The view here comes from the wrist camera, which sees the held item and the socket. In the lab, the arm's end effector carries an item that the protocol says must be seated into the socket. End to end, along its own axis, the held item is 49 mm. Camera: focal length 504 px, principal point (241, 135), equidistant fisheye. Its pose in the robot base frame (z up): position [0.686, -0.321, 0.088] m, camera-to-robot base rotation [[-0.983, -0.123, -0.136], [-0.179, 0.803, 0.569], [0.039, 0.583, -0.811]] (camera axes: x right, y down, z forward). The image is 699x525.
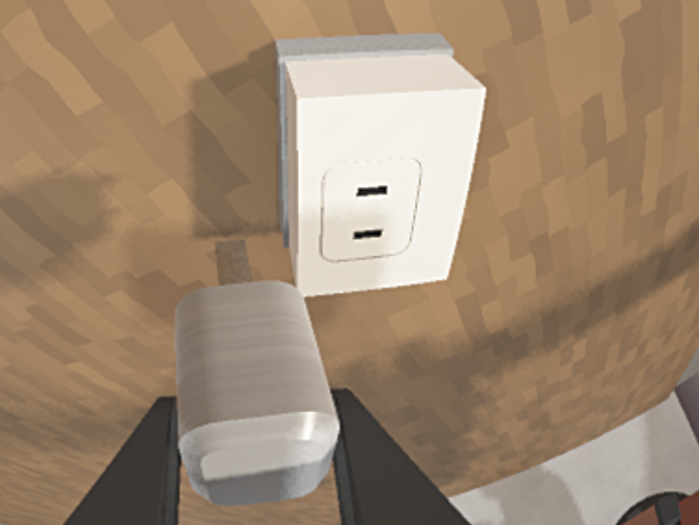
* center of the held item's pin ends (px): (231, 264)
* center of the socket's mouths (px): (369, 213)
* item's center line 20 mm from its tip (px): (241, 335)
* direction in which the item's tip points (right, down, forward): [-0.11, -0.47, 0.88]
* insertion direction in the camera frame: [-0.03, -0.47, 0.88]
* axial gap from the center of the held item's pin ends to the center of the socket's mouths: 10.7 mm
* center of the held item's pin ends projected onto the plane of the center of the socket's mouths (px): (230, 232)
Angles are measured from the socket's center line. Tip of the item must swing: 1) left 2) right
2
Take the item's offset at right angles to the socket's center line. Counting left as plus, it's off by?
32.8 mm
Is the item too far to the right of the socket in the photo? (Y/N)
N
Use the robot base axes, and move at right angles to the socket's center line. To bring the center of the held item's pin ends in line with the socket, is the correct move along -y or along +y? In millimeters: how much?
-y, 10.1 mm
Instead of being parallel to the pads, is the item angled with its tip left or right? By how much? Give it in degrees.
left, 5 degrees
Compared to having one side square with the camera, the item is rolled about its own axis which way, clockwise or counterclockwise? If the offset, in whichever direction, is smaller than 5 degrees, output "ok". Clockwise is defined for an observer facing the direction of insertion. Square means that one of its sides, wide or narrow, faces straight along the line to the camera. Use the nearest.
ok
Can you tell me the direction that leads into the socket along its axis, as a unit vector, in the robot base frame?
[-0.03, 0.13, -0.99]
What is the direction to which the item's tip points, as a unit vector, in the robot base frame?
[0.05, 0.14, -0.99]
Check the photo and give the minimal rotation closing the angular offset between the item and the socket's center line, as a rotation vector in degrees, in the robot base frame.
[-1, 4, 1]
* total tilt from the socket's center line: 5 degrees
